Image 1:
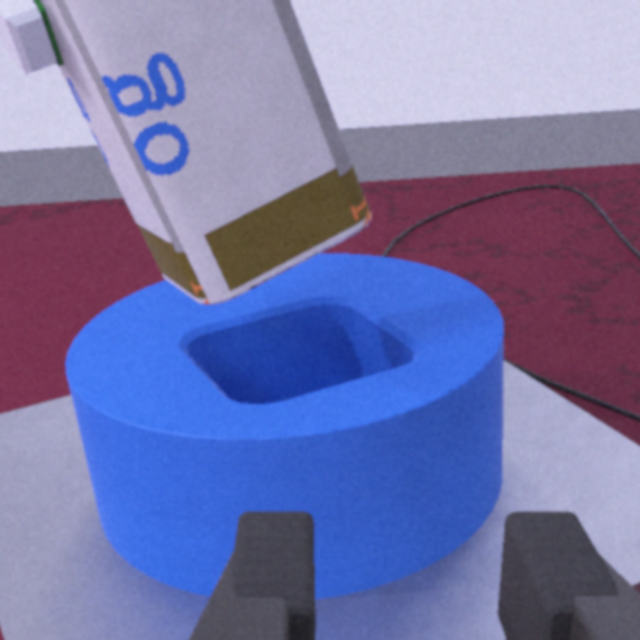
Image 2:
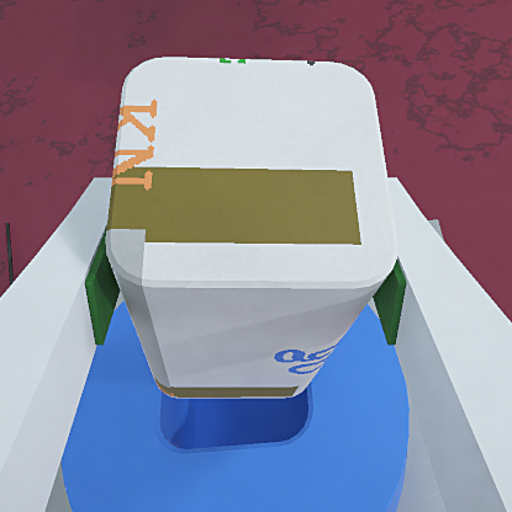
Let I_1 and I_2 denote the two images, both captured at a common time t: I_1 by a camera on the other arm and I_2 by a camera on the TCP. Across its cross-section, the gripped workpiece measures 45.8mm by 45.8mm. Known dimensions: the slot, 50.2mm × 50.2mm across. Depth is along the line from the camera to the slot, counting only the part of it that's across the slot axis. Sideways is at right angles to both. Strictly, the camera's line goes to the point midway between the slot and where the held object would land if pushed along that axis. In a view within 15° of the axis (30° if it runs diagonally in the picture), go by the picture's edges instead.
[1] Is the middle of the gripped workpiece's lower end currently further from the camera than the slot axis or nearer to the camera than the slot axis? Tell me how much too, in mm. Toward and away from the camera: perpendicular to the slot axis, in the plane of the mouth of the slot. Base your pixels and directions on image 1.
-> Nearer, 5.7 mm
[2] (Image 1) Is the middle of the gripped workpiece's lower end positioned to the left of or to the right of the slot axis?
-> Left
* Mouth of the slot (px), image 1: (297,344)
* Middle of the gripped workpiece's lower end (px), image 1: (264,249)
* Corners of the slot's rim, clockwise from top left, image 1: (174,335), (339,293), (428,354), (243,408)
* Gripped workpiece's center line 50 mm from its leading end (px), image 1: (175,46)
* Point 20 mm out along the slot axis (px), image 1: (289,272)
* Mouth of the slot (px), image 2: (231,367)
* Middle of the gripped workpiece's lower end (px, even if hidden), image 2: (232,321)
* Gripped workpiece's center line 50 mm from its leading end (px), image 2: (240,252)
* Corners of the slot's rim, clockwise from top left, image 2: (165,309), (298,294), (310,437), (156,450)
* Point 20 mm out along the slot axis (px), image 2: (216,345)
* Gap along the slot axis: 28.8 mm
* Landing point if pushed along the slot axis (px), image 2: (251,356)
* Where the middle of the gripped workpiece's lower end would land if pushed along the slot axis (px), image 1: (276,356)
